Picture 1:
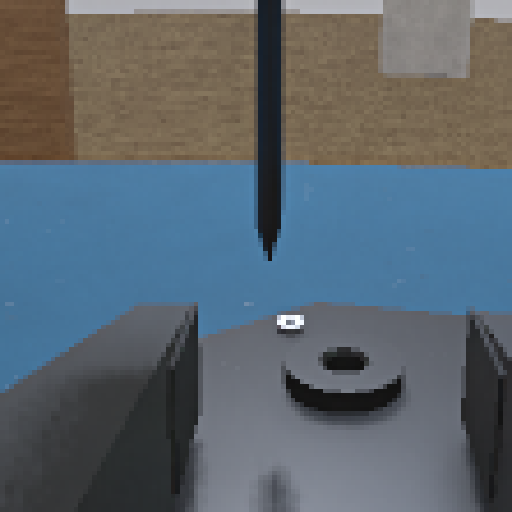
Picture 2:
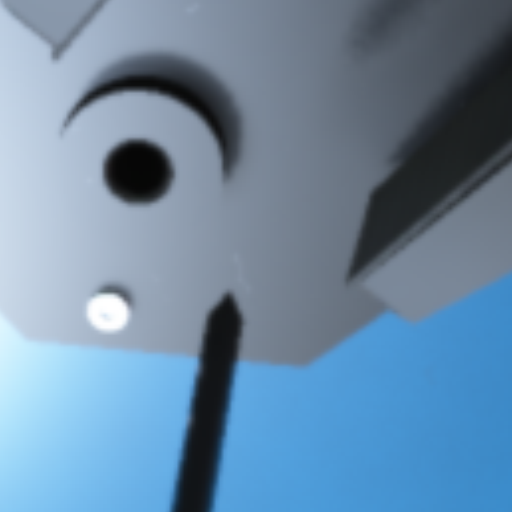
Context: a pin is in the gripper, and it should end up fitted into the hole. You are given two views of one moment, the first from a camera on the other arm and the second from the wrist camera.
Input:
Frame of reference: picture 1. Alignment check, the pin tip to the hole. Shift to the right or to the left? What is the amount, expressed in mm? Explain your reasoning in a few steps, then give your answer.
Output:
Leading end at (268, 260), hole at (344, 360)
Gap along the axis ≈ 17.3 mm
Pushed straight in, it lands at (270, 374)
Its miss has a component of 74.7 px to the left
Scale that way ≈ 7.22 px/mm
Offset = 74.7 / 7.22 = 10.3 mm
So: Right, 10.3 mm

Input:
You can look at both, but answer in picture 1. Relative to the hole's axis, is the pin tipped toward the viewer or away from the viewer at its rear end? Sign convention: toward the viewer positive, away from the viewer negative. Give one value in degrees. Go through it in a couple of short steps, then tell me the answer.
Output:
If it were straight, the pin would be seen about 65° from end-on
It's seen about 65° from end-on
Its rear end leans 65 - 65 = 0°
So: 0

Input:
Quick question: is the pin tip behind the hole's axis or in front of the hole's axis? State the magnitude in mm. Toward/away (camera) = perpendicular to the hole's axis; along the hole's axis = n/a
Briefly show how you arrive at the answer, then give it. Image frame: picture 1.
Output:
Picture 1: leading end at (268, 260), hole at (344, 360)
Picture 2: leading end at (229, 293), hole at (138, 172)
Let g be the gap along the axis, d the offset away from picture 1's camera, and s the offset to the right in picture 1
s ≈ -10.3 mm
In picture 1 it looks 12.7 mm out along the axis: 0.86 g + 0.5 d + 0.02 s = 12.7
In picture 2 it looks 8.5 mm out along the axis: 0.46 g + 0.81 d - 0.37 s = 8.5
Solving: g = 17.4 mm, d = -4.1 mm
So: In front, 4.1 mm

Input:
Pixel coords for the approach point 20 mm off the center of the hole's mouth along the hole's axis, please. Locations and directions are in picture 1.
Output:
(348, 230)

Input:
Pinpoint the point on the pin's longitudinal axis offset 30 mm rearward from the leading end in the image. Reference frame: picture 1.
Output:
(269, 33)

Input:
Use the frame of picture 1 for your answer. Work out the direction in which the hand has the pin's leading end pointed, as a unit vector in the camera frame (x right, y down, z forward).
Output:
[-0.03, 0.88, 0.48]

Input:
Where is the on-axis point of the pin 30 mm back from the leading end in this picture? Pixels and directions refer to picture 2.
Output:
(197, 477)

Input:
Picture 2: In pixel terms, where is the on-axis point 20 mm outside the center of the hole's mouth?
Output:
(112, 272)

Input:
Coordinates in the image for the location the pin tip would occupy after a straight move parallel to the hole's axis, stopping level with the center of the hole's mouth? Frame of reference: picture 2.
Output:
(244, 205)
